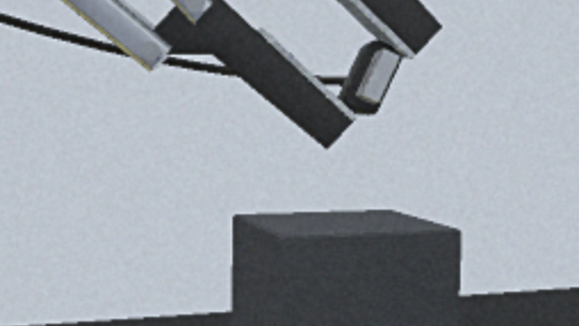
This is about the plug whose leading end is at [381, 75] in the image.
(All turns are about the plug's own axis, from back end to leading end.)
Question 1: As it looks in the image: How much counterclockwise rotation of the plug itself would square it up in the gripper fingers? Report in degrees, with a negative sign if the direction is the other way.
-18
